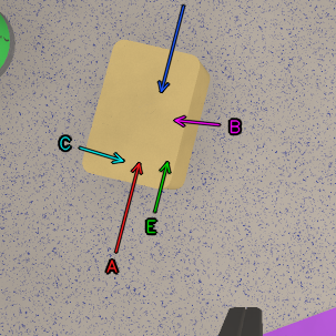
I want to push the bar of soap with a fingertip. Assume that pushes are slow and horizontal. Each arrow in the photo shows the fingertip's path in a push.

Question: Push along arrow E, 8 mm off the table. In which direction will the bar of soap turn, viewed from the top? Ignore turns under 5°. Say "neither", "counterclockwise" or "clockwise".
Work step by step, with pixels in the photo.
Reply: The push goes from [154, 211] to [167, 162].
In the photo, it goes mostly up.
The center of mass is at [150, 117].
The push's line passes right of the center of mass.
Pushing up, right of the center of mass, turns it counterclockwise.
Answer: counterclockwise
